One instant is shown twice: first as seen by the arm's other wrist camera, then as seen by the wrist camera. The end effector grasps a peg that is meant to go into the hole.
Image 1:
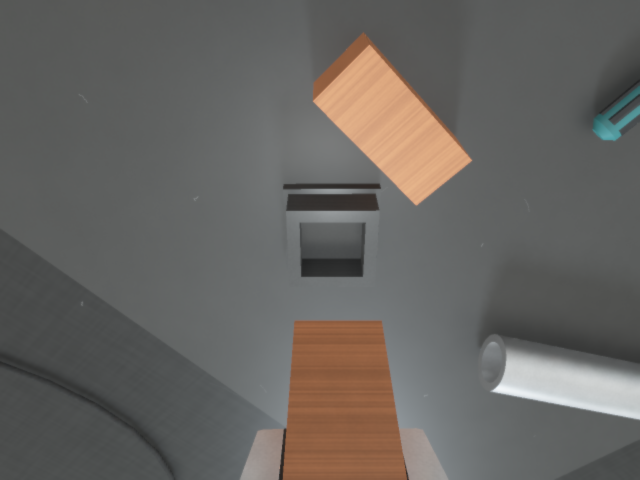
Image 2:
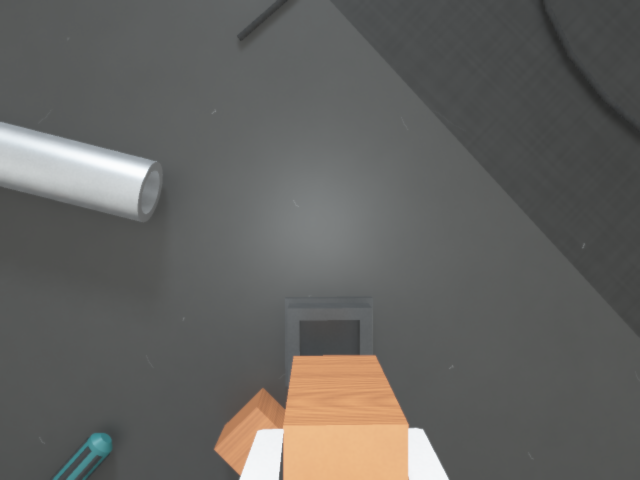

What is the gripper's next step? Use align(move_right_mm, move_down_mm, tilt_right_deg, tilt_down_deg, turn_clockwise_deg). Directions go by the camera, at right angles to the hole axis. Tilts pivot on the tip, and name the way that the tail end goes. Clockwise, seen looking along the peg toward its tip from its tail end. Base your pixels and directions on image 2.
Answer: align(0.1, 0.0, 0, 0, 0)
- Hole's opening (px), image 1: (332, 250)
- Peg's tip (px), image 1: (337, 353)
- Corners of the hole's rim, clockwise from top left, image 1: (299, 222), (365, 222), (363, 276), (301, 277)
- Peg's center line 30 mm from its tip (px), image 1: (340, 442)
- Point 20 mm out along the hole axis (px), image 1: (333, 280)
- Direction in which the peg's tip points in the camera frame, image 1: [0.00, -0.51, 0.86]
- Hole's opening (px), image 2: (329, 350)
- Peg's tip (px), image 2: (334, 396)
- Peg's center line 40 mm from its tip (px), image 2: (342, 458)
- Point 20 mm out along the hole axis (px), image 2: (331, 363)
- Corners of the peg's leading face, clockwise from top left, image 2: (293, 356), (375, 355), (375, 435), (294, 436)
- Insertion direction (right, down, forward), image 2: [-0.01, -0.02, 1.00]
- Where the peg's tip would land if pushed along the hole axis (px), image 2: (329, 350)
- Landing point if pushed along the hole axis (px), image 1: (332, 250)
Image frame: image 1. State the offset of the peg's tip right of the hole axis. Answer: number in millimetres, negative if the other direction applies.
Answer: 0.1
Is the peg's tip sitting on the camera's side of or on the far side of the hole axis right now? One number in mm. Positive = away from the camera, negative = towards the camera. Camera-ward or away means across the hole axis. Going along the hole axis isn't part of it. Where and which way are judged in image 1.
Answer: 0.0
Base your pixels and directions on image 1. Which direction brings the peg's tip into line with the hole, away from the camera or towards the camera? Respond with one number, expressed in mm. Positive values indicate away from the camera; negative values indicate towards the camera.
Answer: 0.0
